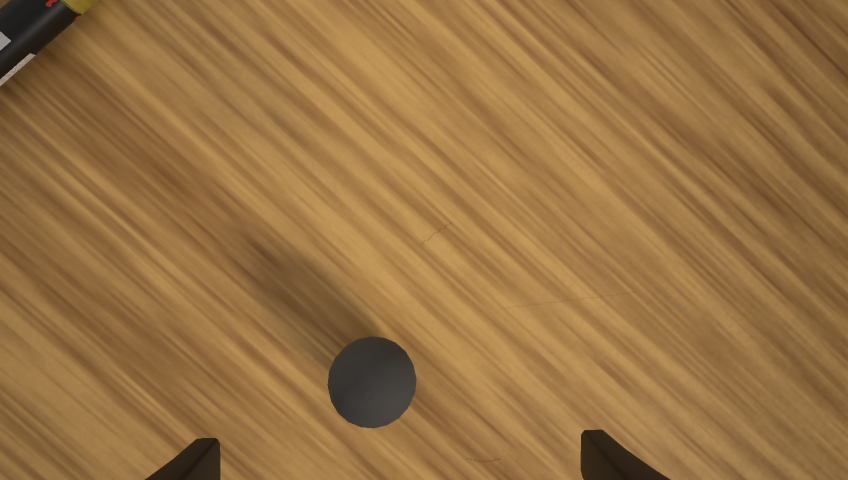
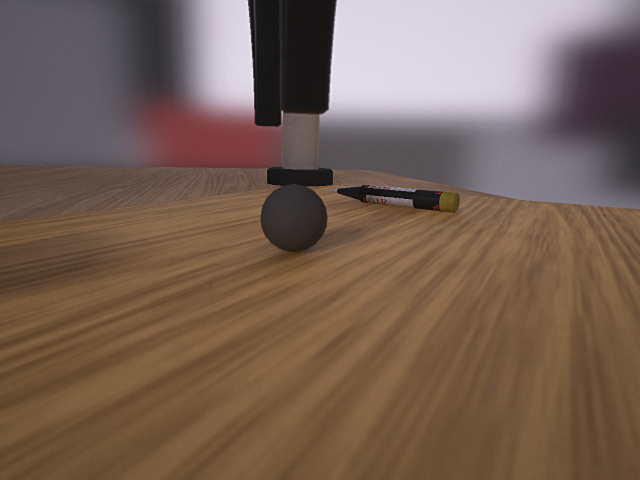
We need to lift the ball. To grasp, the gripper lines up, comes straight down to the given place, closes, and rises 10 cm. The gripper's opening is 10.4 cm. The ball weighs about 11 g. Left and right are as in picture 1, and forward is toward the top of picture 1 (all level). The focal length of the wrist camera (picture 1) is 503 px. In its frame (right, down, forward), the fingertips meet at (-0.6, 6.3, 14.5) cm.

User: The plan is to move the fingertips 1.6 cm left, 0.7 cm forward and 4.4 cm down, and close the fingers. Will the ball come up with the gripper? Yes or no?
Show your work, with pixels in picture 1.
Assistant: Open fingertips: (220, 387) and (498, 382)
Their height above the table: 1.7 cm
Way in: clear.
The fingers overlap it by 1.6 cm from their tips.
Width at the pads: 3.2 cm
Once gripped, the pads press on it about 5° from head-on.
Weight: about 11 g
Center of mass: (372, 381), 0.1 cm horizontally from the middle of where it's gripped
The pads can hold that.
Answer: Yes

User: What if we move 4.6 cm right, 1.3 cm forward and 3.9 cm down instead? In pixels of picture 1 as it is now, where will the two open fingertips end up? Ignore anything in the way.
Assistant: (386, 372) and (664, 368)

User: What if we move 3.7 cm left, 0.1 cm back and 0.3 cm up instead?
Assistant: (77, 473) and (455, 464)

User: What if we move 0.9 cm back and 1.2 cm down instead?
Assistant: (234, 473) and (567, 464)

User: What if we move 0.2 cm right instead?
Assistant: (227, 461) and (587, 452)

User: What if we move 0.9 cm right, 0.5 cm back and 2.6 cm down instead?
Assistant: (275, 439) and (579, 433)

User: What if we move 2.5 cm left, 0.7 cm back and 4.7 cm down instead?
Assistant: (197, 422) and (473, 416)

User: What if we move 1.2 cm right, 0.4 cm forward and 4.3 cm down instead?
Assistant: (294, 396) and (571, 391)

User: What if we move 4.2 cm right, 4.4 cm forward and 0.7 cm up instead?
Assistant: (366, 311) and (739, 307)
